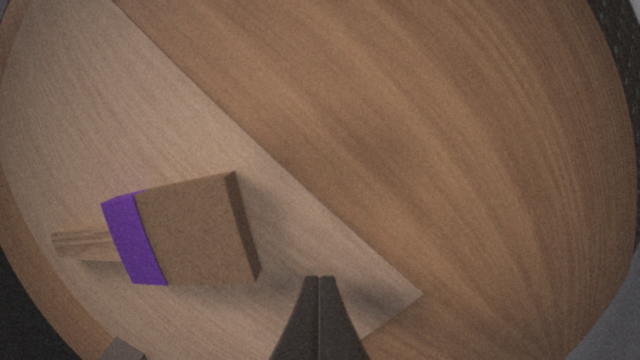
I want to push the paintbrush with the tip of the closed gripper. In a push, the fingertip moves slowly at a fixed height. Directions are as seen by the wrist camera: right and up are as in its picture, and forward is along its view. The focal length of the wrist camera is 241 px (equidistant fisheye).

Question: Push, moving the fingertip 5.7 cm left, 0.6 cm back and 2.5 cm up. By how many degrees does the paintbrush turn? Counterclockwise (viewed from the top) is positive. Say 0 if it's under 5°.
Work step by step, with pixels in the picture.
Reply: The push goes from [319, 285] to [178, 222].
In the picture, it goes mostly left.
The center of mass is at [129, 239].
The push's line passes above the center of mass.
Pushing left, above the center of mass, turns it counterclockwise.
Answer: 9
